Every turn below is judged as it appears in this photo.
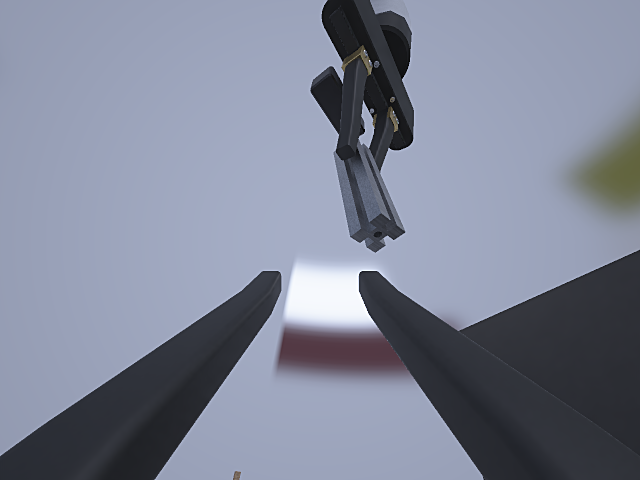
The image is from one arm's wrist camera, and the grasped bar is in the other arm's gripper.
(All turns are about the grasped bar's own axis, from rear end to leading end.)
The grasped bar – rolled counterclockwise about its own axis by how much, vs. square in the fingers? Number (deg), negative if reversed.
13
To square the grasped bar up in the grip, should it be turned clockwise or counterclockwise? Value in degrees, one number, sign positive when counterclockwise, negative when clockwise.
-13
